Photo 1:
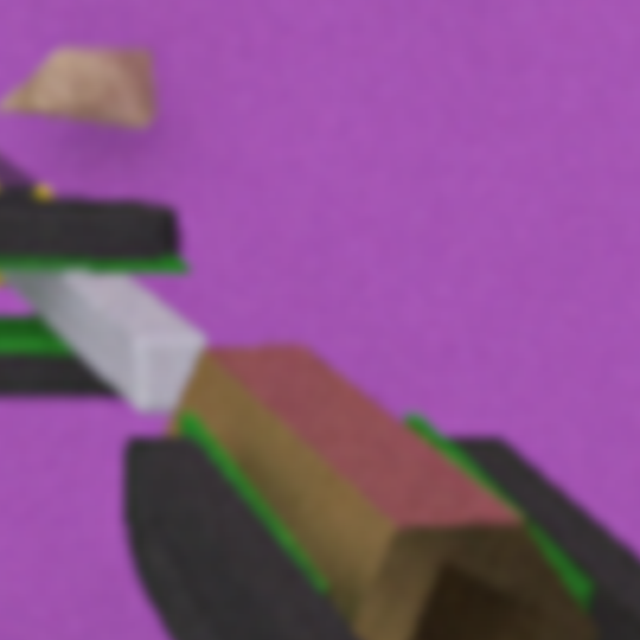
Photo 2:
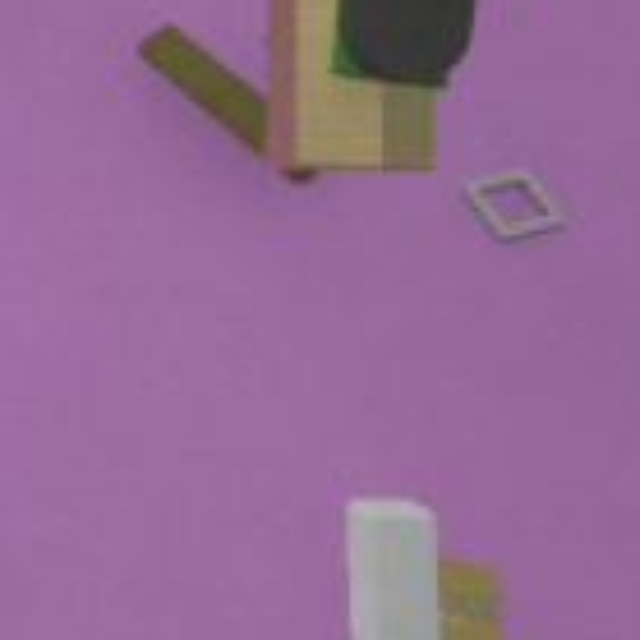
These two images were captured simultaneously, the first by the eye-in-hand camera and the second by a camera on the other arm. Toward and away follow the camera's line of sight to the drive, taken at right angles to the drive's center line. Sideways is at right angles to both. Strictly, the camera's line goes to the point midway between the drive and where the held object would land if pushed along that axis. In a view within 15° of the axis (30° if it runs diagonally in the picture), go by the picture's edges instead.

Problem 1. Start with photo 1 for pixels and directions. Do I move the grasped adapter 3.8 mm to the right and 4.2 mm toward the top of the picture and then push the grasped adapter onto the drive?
No. That move goes the wrong way. Swing the grasped adapter's back end 2.2° toward the top of the picture, pivoting on its leading end. Roll it 26.9° anticlockwise, as seen from its back end. Move the grasped adapter 3.8 mm to the right and 4.2 mm toward the bottom of the picture. Then guide it straight on.
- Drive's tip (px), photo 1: (175, 376)
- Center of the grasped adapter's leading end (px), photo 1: (258, 435)
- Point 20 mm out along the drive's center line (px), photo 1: (256, 446)
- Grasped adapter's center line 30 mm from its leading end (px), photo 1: (432, 602)
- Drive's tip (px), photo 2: (390, 503)
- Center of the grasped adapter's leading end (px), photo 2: (348, 169)
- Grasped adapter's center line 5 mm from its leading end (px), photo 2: (348, 116)
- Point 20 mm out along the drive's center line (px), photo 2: (381, 292)
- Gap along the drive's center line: 31.8 mm
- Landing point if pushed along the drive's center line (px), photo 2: (360, 511)
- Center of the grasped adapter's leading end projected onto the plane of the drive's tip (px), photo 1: (129, 325)
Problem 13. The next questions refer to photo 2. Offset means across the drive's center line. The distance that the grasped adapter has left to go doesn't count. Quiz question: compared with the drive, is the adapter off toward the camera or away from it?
Toward it
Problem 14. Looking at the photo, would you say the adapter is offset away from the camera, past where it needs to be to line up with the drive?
No
